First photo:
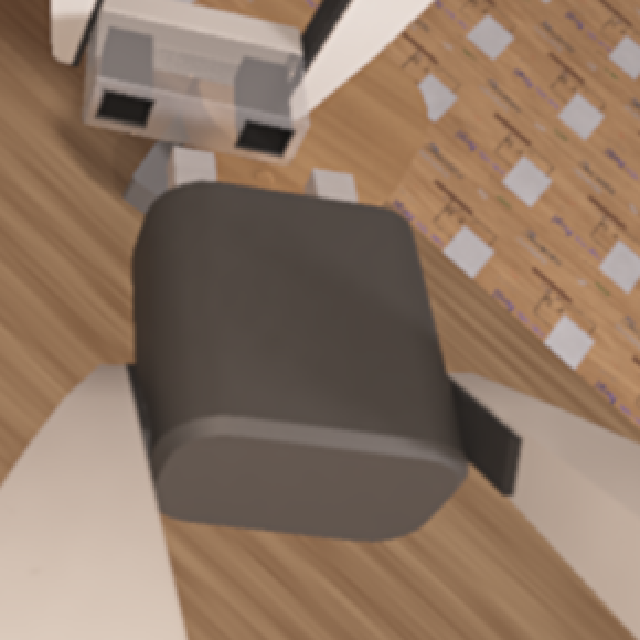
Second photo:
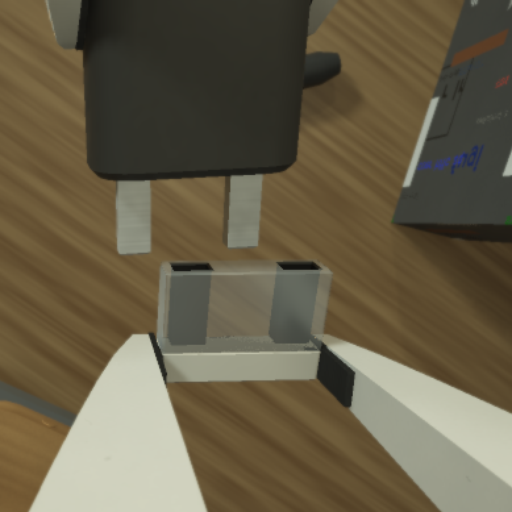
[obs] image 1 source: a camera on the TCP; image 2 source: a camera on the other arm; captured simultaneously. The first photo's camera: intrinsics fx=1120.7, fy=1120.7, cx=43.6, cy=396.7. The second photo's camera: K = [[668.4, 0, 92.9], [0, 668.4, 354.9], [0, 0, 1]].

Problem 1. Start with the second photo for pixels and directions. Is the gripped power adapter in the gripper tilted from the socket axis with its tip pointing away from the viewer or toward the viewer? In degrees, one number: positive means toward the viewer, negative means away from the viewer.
-1
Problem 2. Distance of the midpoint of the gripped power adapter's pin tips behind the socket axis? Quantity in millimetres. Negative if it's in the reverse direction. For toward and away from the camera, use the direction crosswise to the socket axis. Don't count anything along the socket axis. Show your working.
The second photo: tip at [186, 249], socket at [245, 266]
The first photo: tip at [259, 168], socket at [195, 124]
Let g be the gap along the axis, d the offset away from the second photo's camera, and s the offset to the right in the second photo
s ≈ -11.9 mm
In the second photo it looks 2.5 mm out along the axis: 0.96 g + 0.28 d + 0.01 s = 2.5
In the first photo it looks 9.6 mm across the axis (right is positive): -0.54 d - 0.84 s = 9.6
Solving: g = 2.5 mm, d = 0.7 mm
Answer: 0.7
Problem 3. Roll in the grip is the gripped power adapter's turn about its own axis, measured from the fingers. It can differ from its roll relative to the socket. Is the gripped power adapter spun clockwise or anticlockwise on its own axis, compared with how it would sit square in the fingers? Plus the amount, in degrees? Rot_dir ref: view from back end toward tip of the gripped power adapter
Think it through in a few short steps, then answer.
Across its tip, its midline runs from [118, 253] to [254, 245]
Square in the fingers, that would run from [120, 257] to [250, 242]
So it's rolled about 10° clockwise
Answer: 10° clockwise
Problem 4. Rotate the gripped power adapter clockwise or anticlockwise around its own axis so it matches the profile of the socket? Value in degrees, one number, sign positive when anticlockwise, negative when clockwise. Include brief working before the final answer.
Across its tip, its midline runs from [118, 253] to [254, 245]
Matched to the socket, that would run from [118, 253] to [255, 246]
So it's rolled about 1° anticlockwise
Answer: -1
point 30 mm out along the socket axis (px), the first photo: [197, 269]
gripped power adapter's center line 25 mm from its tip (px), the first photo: [275, 289]
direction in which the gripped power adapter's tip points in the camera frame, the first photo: [0.02, -0.80, 0.60]
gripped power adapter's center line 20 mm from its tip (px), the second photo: [189, 148]
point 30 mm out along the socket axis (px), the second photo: [261, 108]
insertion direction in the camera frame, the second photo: [-0.01, 0.91, 0.41]
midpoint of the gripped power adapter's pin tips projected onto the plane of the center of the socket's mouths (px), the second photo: [186, 261]
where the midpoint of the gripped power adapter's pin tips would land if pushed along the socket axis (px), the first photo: [258, 157]
